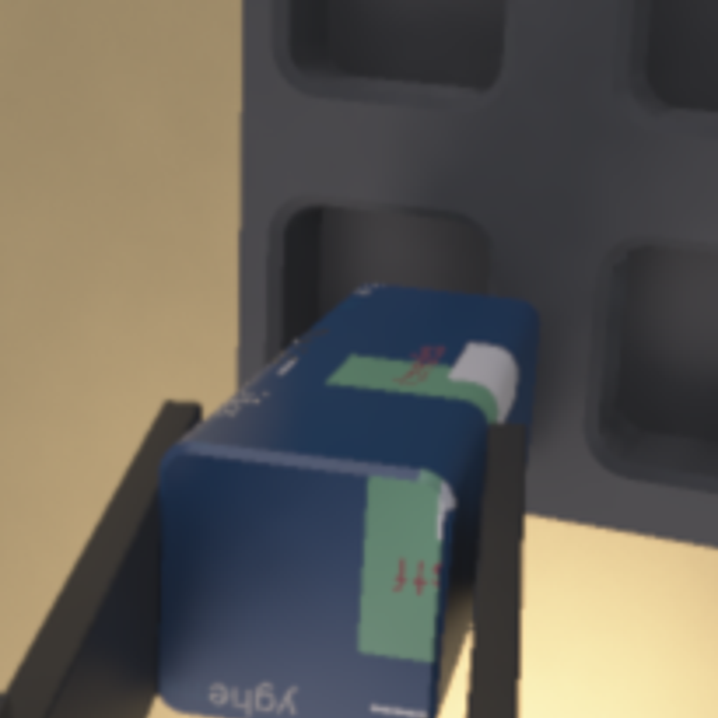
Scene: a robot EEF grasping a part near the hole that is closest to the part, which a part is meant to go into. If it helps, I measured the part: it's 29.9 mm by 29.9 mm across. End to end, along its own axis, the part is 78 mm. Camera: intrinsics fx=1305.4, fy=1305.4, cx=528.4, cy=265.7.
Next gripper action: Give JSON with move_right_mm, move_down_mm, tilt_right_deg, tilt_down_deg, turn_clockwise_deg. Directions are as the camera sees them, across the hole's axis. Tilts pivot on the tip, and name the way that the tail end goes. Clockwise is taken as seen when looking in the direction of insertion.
{"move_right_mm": -11.9, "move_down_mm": -8.0, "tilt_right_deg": -8, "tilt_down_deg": 2, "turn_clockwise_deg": 0}
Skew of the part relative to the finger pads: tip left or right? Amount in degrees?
Right, 7°
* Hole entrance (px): [377, 322]
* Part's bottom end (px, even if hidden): [440, 382]
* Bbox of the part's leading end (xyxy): [349, 285, 536, 476]
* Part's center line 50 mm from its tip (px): [363, 498]
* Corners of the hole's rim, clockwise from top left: [279, 201], [489, 228], [475, 442], [274, 408]
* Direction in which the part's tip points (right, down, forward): [0.12, -0.19, 0.97]
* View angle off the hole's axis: 27°
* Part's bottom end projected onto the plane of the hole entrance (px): [448, 375]
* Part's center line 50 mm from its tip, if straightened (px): [307, 504]
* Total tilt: 8°
